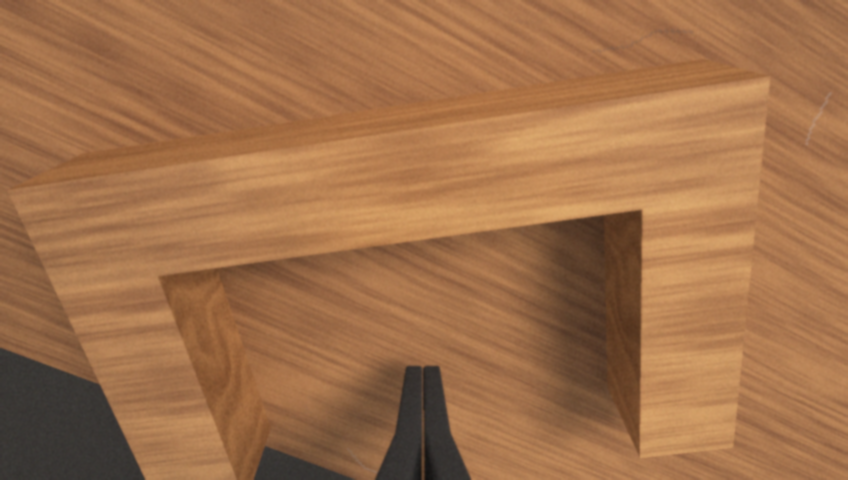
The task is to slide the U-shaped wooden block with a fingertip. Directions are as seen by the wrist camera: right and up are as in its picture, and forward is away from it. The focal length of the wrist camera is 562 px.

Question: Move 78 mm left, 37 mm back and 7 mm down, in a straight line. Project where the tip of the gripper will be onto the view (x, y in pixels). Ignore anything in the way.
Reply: (82, 467)

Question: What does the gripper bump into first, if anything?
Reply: Nothing
